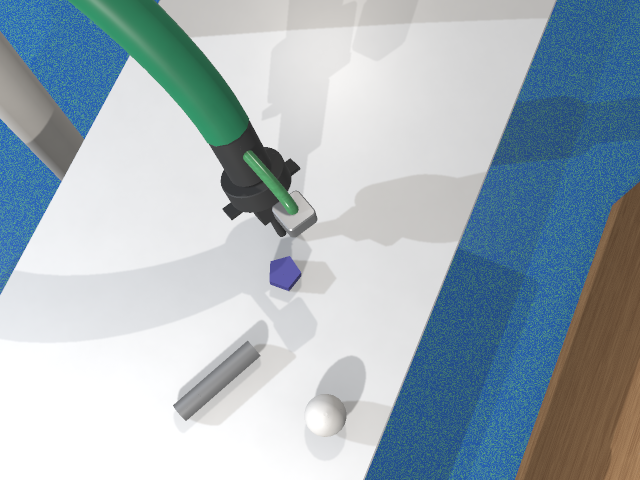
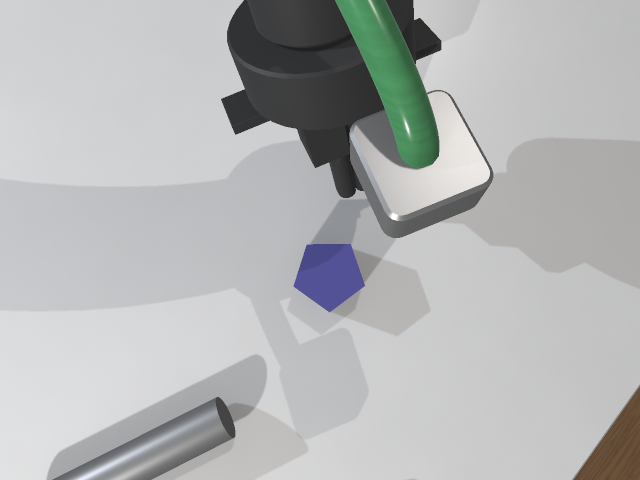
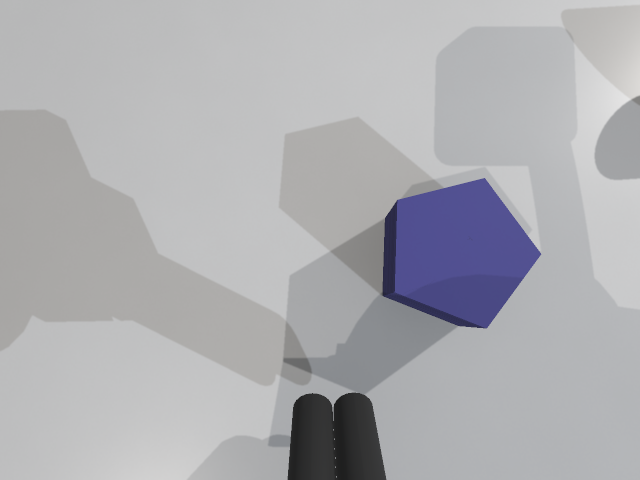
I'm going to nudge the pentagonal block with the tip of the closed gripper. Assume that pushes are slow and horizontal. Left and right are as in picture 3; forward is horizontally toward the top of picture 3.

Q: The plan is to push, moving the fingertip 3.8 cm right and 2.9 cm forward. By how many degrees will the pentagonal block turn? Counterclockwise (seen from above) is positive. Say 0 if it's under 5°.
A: 24

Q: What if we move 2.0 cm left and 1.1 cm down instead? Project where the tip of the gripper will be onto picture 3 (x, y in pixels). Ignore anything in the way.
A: (267, 403)

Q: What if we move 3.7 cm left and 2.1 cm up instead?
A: (177, 434)

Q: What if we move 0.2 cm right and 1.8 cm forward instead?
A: (340, 347)

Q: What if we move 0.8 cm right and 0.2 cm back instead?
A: (361, 420)
